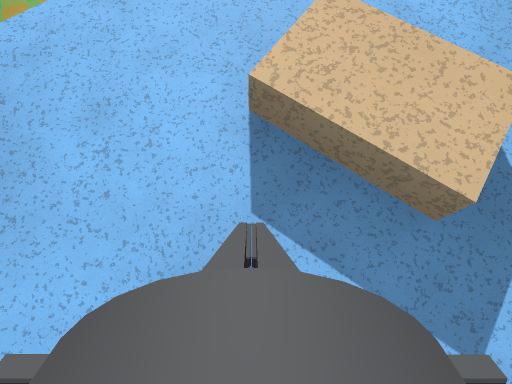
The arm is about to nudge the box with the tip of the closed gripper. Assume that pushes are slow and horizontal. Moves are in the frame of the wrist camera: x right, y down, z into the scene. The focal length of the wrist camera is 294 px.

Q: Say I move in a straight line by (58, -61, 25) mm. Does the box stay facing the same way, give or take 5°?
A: Yes.

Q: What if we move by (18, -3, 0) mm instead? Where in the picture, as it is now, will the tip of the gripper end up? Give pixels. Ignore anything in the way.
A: (296, 229)

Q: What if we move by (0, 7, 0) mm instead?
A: (251, 255)

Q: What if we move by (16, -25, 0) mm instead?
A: (291, 174)

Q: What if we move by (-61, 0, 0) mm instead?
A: (100, 237)
